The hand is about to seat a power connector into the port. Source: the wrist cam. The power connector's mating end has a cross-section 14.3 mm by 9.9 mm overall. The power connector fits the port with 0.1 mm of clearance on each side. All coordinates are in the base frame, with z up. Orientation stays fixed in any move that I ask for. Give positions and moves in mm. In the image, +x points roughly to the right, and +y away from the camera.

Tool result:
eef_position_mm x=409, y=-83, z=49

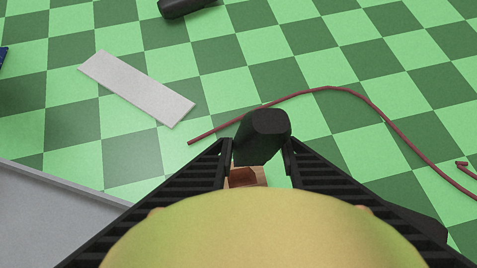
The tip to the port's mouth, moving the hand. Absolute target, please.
x=406, y=-87, z=33

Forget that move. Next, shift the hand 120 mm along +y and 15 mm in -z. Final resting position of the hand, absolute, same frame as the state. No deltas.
x=409, y=37, z=34
